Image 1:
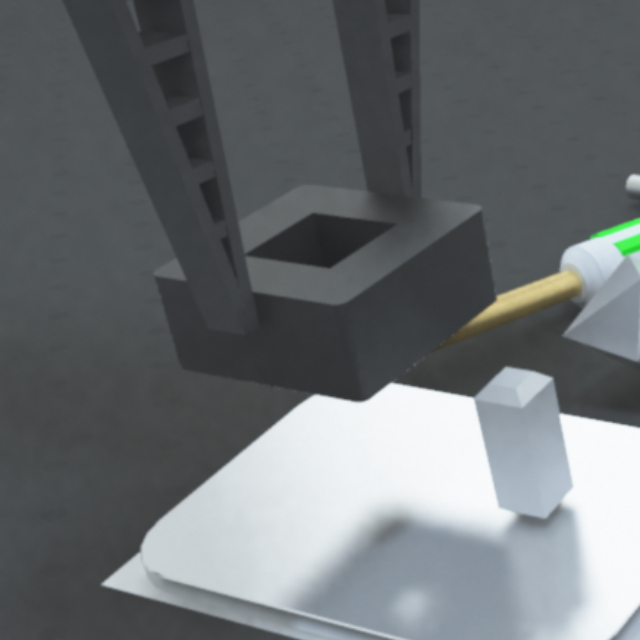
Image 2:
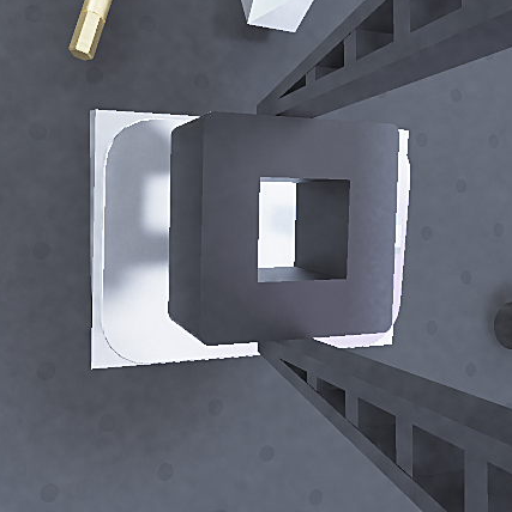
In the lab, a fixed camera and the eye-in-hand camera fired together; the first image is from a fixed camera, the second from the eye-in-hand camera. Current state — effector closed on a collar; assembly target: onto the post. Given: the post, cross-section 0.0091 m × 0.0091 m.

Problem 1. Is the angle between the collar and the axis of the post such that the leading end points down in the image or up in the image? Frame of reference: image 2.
down
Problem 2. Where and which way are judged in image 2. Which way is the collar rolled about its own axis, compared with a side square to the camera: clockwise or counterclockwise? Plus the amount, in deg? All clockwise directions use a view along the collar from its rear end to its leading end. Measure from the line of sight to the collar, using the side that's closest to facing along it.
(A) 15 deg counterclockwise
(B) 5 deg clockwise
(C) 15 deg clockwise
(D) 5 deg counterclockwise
D
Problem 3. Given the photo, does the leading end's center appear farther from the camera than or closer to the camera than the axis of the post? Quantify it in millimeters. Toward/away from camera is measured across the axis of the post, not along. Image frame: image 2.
closer, 35.1 mm
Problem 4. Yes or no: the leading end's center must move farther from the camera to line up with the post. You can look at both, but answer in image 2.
yes
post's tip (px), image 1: (510, 377)
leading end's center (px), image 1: (342, 333)
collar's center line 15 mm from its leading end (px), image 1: (323, 250)
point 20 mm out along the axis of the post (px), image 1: (486, 263)
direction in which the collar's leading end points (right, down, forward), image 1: [0.09, 0.85, 0.52]
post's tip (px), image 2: (391, 236)
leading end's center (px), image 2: (257, 224)
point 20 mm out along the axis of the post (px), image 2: (470, 249)
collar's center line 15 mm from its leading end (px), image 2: (298, 229)
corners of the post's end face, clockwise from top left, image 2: (383, 224), (401, 225), (400, 247), (381, 247)
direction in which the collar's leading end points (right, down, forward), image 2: [-0.28, -0.05, 0.96]
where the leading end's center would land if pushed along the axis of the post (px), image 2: (254, 224)
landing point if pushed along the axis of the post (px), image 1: (344, 339)
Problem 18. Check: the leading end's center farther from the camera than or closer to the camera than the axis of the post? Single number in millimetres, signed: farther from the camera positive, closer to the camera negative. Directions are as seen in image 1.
25.3
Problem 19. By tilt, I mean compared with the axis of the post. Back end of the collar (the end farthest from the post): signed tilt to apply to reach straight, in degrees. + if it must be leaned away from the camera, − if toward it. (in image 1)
-2°
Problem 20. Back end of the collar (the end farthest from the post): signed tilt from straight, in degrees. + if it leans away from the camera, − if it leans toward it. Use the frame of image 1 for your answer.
2°
